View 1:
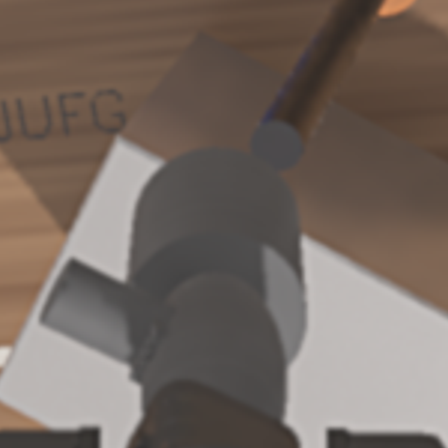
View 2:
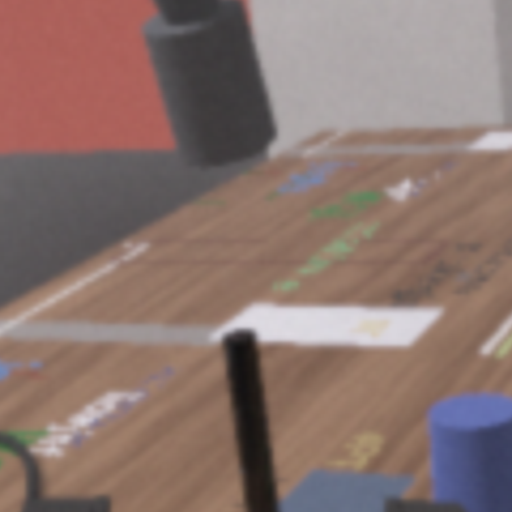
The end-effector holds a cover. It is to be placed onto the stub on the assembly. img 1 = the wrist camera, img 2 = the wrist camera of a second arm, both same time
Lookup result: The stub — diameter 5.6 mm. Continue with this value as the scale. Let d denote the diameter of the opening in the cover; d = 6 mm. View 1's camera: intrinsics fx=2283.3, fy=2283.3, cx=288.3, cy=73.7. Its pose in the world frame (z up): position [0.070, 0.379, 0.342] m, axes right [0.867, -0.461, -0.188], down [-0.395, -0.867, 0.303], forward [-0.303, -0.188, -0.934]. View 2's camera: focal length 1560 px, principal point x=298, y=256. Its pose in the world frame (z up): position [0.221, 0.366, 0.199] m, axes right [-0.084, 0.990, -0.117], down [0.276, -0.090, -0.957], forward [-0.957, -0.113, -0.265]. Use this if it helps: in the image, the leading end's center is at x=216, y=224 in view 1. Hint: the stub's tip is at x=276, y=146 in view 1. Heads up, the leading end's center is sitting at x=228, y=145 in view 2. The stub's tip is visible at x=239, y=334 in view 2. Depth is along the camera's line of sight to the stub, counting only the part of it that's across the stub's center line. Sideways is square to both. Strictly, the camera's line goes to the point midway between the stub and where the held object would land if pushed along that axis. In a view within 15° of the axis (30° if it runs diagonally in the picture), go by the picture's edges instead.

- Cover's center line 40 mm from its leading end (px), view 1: x=213, y=426
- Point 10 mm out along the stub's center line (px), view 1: x=256, y=179
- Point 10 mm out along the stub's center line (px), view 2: x=230, y=272
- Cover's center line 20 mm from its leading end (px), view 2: x=193, y=19
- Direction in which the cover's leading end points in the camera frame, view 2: [0.23, 0.87, 0.43]
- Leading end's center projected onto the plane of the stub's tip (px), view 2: x=253, y=336
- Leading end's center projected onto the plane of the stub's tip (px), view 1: x=279, y=118

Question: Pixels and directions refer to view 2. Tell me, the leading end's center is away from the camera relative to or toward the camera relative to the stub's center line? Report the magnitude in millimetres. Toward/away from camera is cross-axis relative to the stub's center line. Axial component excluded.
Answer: Toward, 2.2 mm

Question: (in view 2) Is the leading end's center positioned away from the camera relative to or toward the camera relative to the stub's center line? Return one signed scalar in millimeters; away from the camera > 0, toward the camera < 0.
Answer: -2.2

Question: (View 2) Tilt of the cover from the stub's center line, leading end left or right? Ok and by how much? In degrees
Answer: Right, 7°

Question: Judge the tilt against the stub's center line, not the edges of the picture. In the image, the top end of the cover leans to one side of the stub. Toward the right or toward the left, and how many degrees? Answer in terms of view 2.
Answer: Toward the left, 7°

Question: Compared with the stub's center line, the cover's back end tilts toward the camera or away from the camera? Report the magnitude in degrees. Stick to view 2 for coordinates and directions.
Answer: Toward, 10°

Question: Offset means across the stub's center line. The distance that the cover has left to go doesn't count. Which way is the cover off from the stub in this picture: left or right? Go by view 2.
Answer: right

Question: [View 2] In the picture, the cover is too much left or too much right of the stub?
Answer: Too much right

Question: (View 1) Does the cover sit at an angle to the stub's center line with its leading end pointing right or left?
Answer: Left

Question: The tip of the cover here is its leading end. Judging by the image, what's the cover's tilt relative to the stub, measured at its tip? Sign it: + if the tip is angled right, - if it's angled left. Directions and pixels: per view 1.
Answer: -11°
